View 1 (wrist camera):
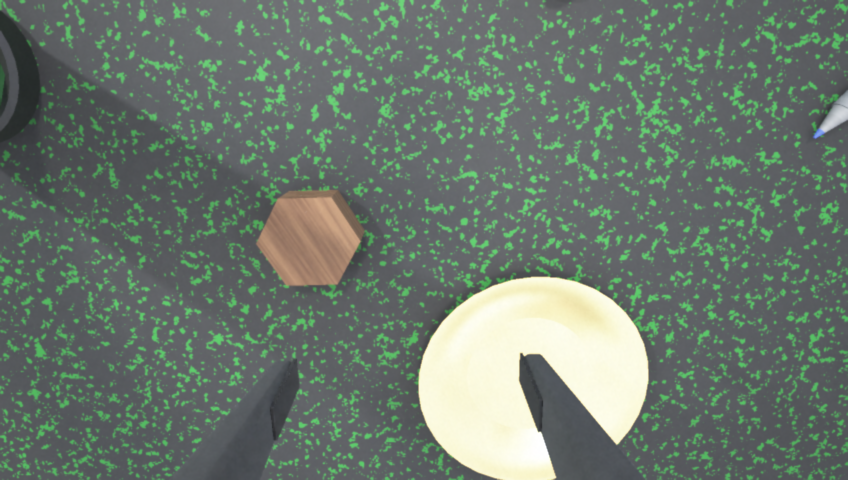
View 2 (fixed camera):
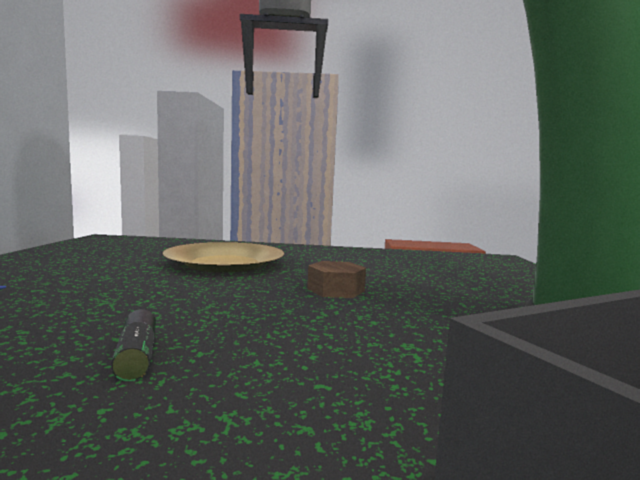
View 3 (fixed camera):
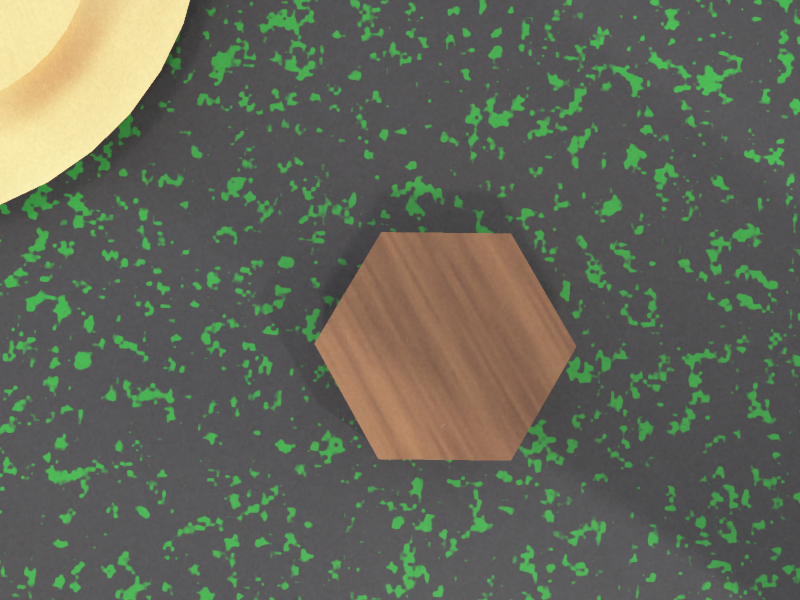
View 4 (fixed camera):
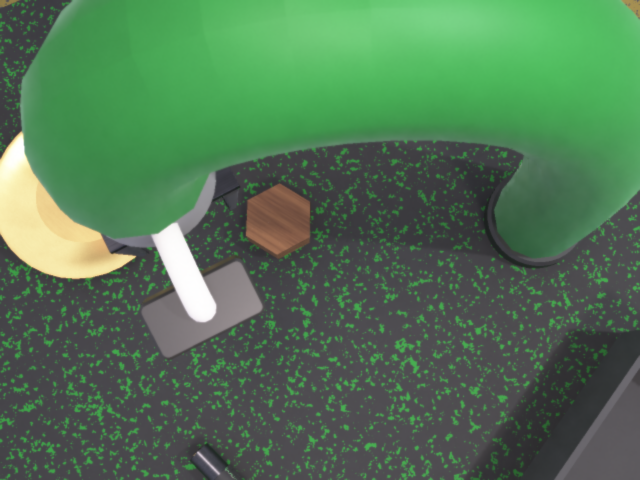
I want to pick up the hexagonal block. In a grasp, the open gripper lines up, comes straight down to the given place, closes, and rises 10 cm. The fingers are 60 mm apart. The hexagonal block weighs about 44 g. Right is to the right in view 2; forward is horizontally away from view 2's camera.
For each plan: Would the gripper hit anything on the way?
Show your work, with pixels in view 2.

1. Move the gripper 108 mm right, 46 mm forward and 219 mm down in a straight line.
Path of the gripper's tip: (282, 96) to (370, 296)
Height above the table: 203 mm to -15 mm
After 200 mm, a finger hits the hexagonal block at (330, 263).
Answer: Yes
